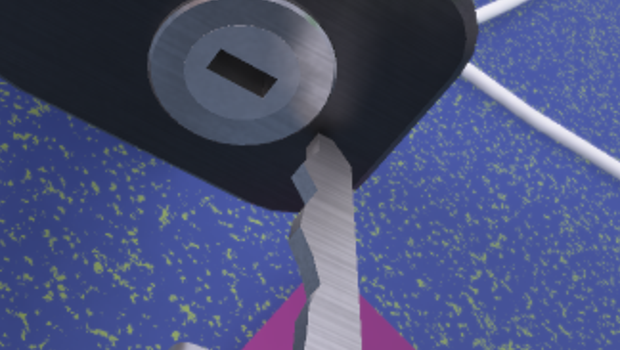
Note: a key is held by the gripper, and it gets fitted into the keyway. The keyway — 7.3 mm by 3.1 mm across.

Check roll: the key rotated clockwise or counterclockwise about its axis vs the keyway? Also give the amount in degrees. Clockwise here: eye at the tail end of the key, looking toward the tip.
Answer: 1 degree counterclockwise
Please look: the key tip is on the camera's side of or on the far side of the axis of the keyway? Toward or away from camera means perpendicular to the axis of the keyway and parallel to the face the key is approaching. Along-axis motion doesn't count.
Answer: far side
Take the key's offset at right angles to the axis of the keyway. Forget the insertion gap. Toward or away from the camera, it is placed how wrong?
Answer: Too far away from the camera
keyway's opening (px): (242, 73)
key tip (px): (319, 144)
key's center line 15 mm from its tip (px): (321, 240)
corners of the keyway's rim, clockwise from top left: (220, 48), (278, 79), (262, 98), (205, 68)
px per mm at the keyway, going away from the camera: 7.5
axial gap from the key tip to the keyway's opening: 0.02 cm
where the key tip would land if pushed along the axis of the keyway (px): (319, 143)
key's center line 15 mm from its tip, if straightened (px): (320, 241)
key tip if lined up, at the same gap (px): (242, 74)
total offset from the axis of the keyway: 1.28 cm
